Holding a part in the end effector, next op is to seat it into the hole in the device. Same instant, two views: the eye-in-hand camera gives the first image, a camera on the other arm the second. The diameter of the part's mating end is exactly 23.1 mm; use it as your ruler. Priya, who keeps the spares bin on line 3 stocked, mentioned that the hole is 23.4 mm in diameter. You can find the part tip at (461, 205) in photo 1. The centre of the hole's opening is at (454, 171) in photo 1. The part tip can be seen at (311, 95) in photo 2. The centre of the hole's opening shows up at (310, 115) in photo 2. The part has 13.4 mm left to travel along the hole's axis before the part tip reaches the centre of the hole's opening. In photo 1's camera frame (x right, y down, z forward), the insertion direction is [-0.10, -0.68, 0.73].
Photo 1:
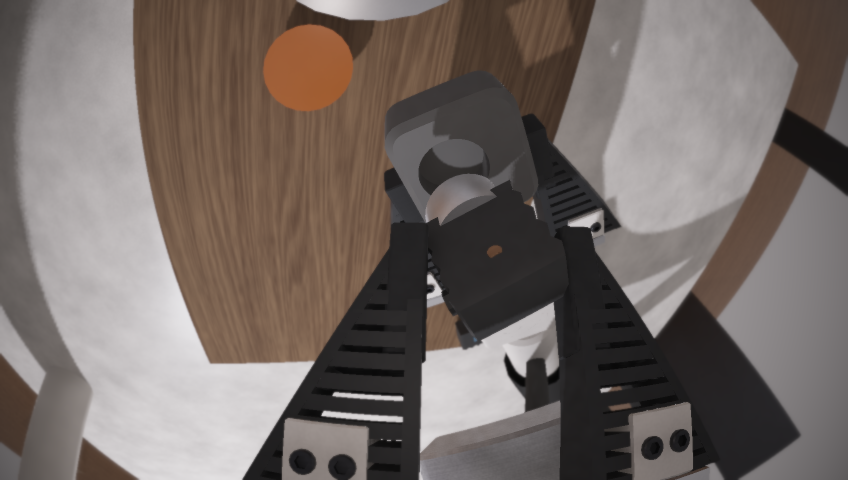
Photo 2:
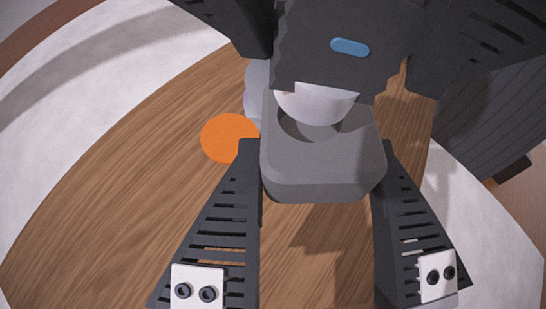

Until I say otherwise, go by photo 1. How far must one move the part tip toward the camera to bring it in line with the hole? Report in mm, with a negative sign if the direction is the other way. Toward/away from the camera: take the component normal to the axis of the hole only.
4
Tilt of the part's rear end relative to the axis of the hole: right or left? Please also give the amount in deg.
Right, 10.3°
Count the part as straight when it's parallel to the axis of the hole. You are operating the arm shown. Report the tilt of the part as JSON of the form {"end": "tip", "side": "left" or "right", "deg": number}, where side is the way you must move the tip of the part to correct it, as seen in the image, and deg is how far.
{"end": "tip", "side": "right", "deg": 10.3}
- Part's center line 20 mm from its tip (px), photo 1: (488, 249)
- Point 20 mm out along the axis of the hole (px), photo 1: (466, 208)
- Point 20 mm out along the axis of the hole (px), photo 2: (317, 71)
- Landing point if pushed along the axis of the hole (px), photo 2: (306, 123)
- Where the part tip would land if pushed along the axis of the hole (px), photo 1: (454, 181)
